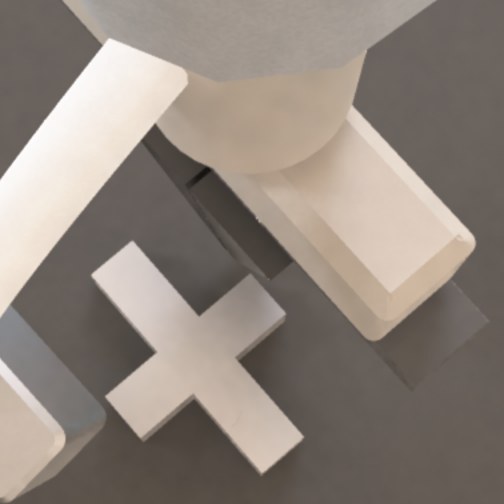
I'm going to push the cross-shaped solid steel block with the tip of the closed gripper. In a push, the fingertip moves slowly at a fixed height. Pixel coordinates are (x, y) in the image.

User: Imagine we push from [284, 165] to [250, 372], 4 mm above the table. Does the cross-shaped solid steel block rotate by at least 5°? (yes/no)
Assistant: yes
